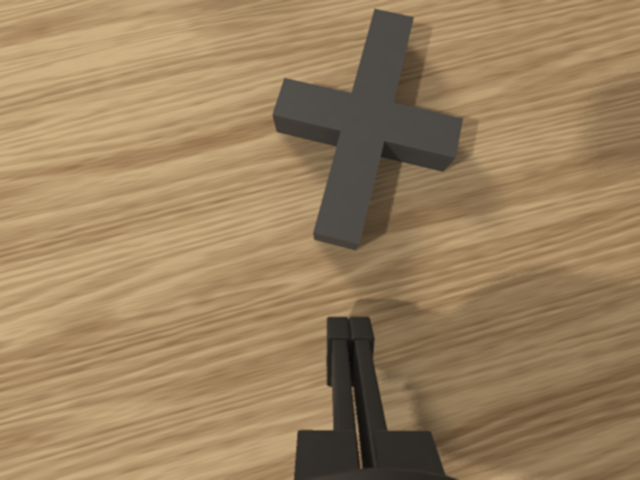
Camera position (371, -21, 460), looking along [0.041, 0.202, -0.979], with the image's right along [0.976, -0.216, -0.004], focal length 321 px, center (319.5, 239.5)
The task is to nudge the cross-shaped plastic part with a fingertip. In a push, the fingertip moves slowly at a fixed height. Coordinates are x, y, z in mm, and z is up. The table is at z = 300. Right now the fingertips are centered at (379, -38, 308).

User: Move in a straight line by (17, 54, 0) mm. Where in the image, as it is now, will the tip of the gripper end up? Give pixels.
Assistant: (356, 219)

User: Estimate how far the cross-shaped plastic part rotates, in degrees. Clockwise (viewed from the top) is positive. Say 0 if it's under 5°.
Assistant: 0
